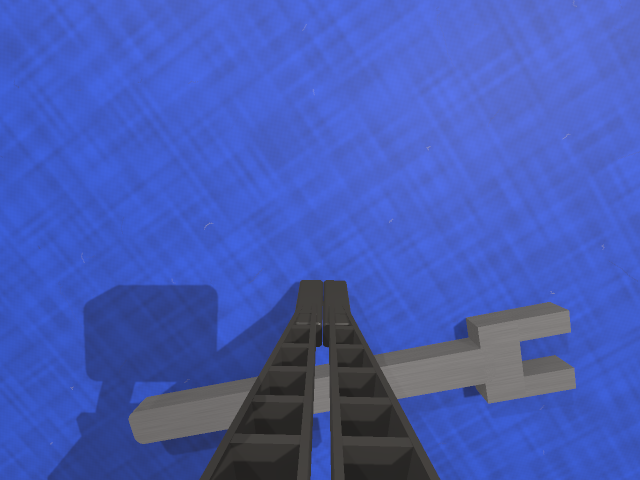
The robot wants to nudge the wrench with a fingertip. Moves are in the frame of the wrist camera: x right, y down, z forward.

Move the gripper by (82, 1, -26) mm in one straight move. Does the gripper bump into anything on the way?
No
